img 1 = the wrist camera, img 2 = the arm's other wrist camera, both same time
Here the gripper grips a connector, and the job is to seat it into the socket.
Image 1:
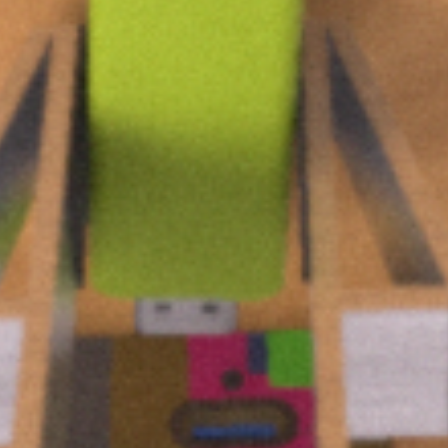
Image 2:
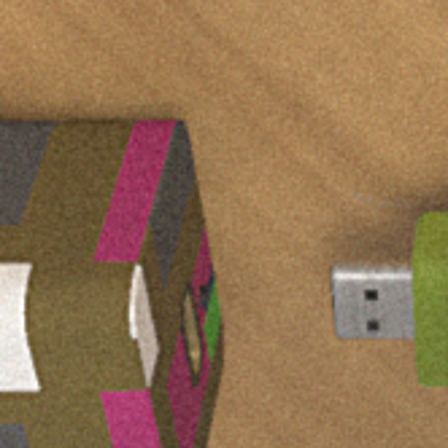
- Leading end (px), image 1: (185, 323)
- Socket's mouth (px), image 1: (234, 424)
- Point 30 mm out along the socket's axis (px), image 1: (237, 168)
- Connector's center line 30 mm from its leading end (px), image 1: (194, 45)
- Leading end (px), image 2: (333, 299)
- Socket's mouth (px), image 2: (191, 334)
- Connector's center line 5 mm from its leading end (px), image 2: (393, 299)
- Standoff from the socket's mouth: 12.4 mm
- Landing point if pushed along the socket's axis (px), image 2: (186, 300)
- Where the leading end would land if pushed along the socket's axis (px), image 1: (186, 423)

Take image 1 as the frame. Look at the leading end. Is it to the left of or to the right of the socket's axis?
Left

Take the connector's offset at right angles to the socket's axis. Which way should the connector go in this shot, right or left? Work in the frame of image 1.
It should go right.

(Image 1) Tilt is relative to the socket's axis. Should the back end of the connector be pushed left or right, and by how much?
Left, 2°

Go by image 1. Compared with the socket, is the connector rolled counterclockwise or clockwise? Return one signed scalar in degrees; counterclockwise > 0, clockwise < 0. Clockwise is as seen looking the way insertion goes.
-2

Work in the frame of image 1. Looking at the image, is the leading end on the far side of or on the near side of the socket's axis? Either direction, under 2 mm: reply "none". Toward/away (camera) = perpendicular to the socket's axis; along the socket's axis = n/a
none

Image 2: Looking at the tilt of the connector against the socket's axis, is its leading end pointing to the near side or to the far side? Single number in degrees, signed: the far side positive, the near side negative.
-1
